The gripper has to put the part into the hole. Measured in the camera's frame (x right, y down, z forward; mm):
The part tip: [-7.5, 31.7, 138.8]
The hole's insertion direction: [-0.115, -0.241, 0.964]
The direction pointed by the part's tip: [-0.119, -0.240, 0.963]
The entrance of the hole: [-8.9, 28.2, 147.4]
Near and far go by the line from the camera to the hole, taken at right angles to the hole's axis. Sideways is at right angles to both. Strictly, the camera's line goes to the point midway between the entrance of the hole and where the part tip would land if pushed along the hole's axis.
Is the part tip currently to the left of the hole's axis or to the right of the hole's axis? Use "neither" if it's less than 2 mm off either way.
neither
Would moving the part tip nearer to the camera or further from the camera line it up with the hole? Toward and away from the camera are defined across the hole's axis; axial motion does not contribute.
nearer
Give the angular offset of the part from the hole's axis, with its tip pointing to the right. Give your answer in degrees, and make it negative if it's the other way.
0
